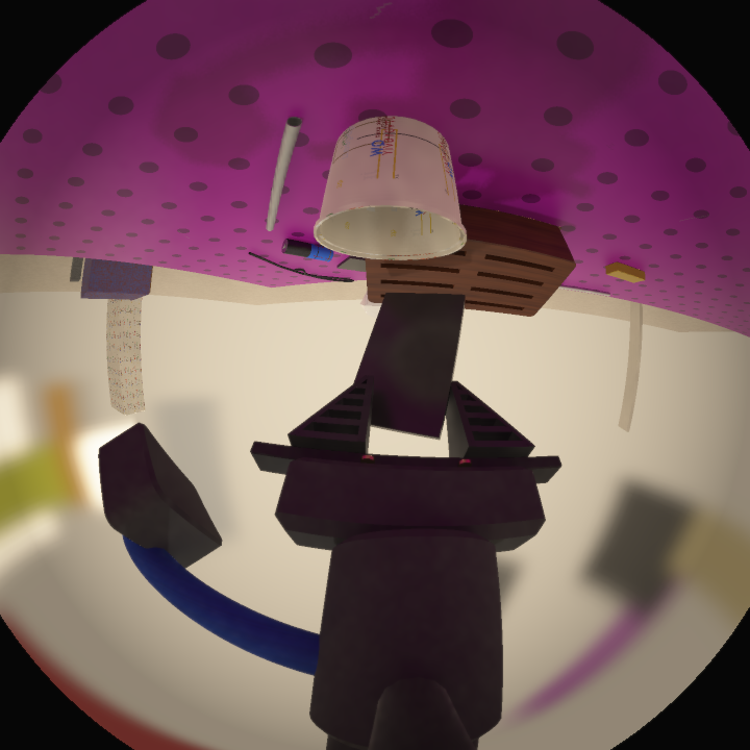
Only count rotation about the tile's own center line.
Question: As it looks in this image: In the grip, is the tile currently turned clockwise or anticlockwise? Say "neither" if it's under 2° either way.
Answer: anticlockwise
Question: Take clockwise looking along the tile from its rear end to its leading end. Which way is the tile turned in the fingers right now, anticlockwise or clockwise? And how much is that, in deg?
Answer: 19° anticlockwise
